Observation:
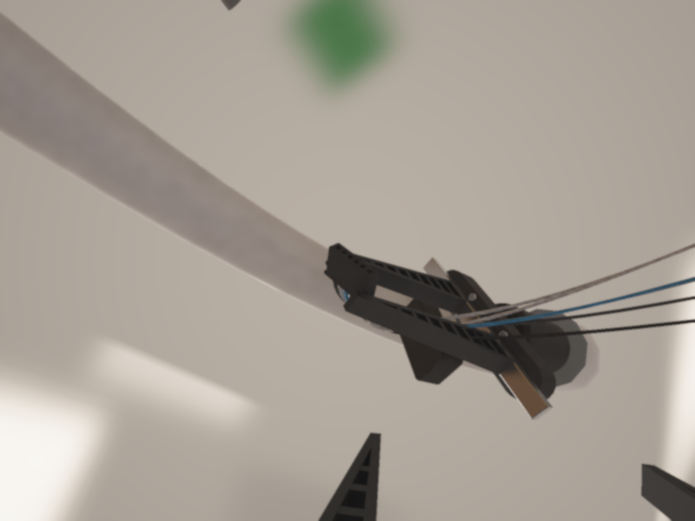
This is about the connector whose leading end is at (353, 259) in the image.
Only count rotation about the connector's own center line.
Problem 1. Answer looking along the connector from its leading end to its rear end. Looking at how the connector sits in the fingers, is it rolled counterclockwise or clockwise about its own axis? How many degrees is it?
24.6° counterclockwise
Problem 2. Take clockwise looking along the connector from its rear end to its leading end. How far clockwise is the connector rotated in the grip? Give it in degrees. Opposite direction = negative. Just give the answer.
+24.6
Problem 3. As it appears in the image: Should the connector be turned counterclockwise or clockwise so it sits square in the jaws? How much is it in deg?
24.6° clockwise
